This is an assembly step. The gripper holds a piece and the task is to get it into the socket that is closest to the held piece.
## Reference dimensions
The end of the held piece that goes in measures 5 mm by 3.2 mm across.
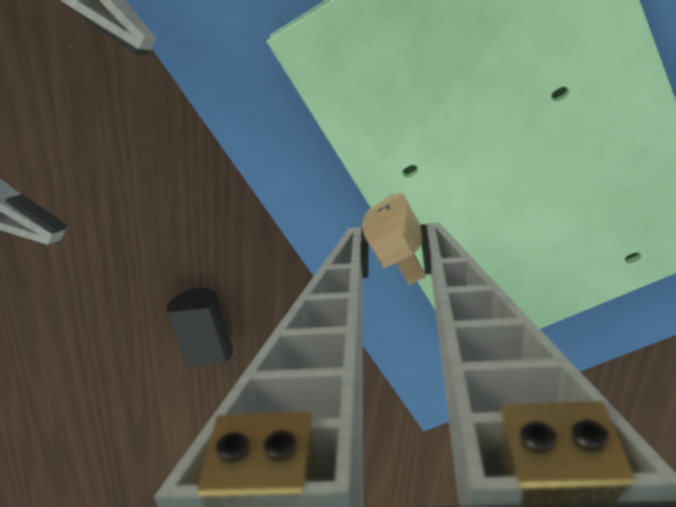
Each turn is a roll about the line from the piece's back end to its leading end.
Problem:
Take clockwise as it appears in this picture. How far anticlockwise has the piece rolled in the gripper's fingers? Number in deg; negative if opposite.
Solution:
24

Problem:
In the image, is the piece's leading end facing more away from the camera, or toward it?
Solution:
away

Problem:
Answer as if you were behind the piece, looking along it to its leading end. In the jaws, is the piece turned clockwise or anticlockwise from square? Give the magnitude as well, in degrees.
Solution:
24° anticlockwise

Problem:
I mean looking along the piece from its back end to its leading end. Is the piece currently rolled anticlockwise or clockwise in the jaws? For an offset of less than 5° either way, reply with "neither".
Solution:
anticlockwise

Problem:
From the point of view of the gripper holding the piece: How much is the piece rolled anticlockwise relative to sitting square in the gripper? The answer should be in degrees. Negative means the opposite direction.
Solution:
24
